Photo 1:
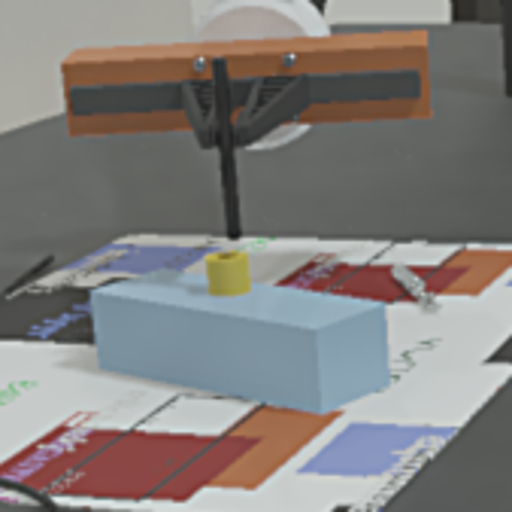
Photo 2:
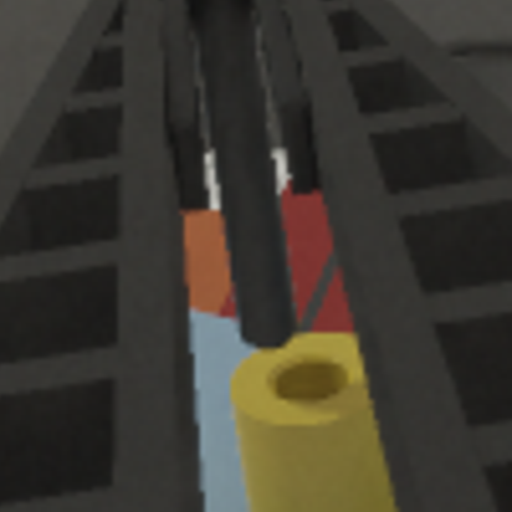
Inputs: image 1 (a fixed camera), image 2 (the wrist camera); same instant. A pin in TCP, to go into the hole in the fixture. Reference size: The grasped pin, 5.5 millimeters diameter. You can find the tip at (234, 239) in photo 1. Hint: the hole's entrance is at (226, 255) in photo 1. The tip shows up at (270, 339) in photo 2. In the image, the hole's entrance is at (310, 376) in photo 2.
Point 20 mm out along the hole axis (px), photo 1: (221, 197)
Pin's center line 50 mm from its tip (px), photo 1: (221, 90)
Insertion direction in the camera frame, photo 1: [0.05, 0.93, 0.36]
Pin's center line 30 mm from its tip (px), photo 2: (225, 37)
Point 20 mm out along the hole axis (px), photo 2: (280, 177)
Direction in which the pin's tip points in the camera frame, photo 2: [0.13, 0.95, 0.28]
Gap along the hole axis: 5.1 mm
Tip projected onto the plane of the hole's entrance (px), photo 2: (278, 389)
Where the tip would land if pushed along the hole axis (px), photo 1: (235, 254)
